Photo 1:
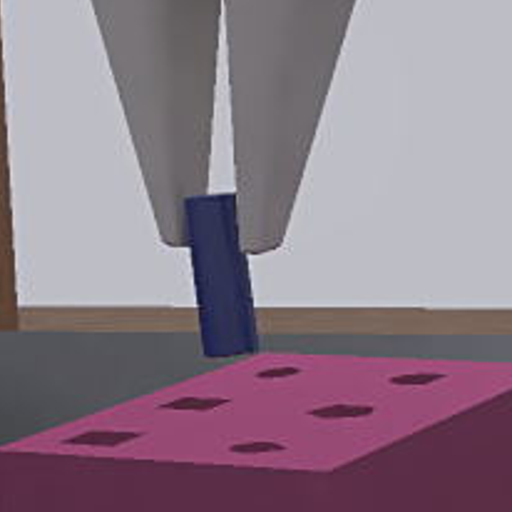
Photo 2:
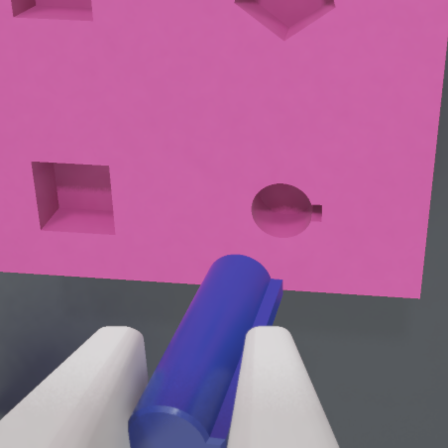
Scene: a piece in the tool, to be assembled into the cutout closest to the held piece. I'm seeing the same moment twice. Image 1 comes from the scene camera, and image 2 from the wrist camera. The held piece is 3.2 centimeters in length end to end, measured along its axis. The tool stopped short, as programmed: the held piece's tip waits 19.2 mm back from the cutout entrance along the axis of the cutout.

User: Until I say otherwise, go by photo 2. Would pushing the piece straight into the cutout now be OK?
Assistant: Not yet. Swing the piece's rear end 5° right, pivoting on its tip. Move the piece 3.6 mm right and 2.6 mm toward the camera. Then push it straight in.
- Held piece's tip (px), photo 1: [228, 353]
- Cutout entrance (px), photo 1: [255, 447]
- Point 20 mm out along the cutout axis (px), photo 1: [250, 349]
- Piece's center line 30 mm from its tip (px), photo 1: [208, 205]
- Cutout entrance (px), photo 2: [281, 211]
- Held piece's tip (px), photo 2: [240, 281]
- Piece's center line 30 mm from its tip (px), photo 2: [173, 430]
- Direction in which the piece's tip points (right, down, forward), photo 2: [0.16, -0.39, 0.91]
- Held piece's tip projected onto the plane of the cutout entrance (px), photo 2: [258, 218]
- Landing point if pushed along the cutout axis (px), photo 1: [233, 448]
